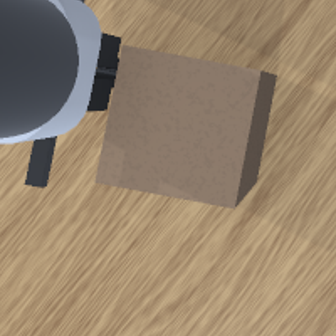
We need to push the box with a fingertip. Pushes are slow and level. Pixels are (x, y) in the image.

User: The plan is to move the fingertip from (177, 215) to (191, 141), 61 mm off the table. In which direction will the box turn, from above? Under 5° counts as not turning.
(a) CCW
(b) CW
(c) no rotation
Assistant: c
